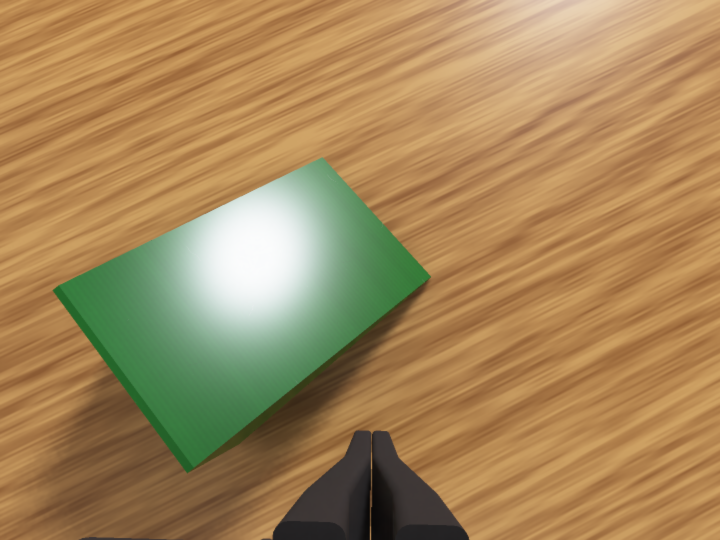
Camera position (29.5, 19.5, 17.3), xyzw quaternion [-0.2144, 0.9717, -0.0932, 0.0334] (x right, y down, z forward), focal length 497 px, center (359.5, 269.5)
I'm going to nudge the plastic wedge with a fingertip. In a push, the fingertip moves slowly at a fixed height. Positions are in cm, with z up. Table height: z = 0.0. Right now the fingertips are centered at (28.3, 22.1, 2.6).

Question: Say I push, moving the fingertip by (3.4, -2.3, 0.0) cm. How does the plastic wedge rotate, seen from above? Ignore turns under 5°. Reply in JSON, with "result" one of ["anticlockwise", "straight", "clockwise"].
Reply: {"result": "anticlockwise"}

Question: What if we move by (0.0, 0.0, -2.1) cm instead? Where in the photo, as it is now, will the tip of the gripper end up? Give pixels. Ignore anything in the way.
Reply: (371, 457)
